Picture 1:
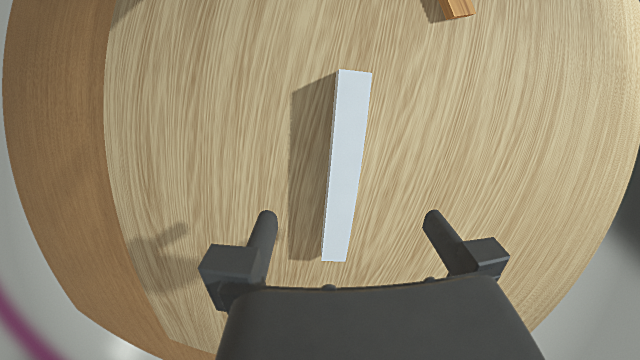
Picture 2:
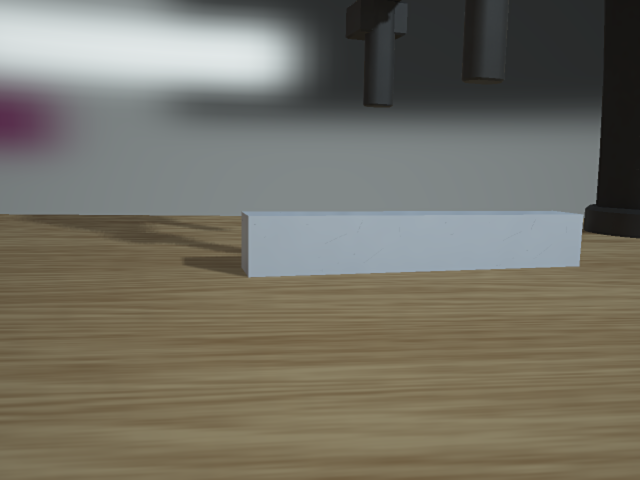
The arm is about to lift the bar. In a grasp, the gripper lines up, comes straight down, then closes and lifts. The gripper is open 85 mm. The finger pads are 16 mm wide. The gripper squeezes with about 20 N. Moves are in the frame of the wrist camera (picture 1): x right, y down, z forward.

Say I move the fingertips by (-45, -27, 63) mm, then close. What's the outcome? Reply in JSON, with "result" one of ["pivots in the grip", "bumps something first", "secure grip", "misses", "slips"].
{"result": "bumps something first"}

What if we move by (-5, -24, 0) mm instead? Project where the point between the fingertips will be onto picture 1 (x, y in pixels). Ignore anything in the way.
(346, 180)

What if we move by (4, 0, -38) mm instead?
(377, 239)

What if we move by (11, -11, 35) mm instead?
(362, 198)

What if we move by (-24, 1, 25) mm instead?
(313, 217)
